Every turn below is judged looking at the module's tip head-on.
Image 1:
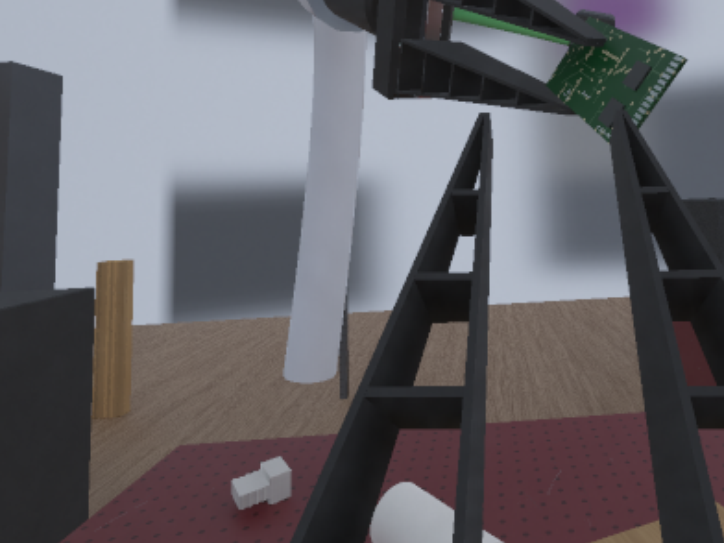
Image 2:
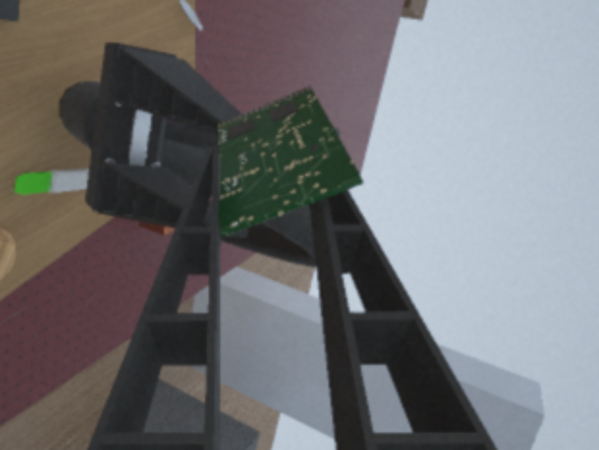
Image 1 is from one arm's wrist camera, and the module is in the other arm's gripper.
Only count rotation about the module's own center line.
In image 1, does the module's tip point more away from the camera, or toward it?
Toward
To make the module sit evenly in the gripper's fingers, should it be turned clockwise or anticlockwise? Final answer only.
Anticlockwise
